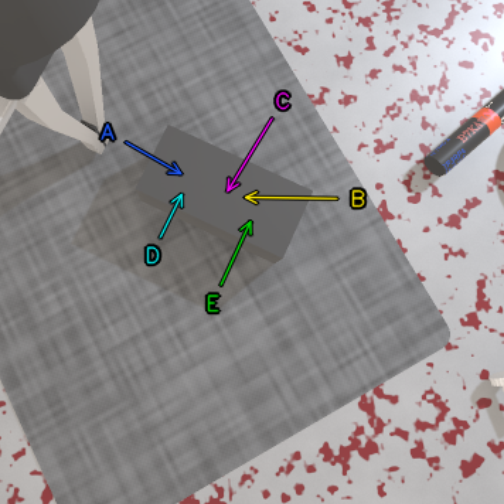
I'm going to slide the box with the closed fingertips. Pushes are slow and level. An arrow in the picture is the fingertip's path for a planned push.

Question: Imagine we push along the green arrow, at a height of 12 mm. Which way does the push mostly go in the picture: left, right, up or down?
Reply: up

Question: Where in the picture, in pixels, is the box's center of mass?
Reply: (222, 196)

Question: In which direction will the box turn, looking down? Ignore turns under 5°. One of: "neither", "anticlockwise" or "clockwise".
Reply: anticlockwise
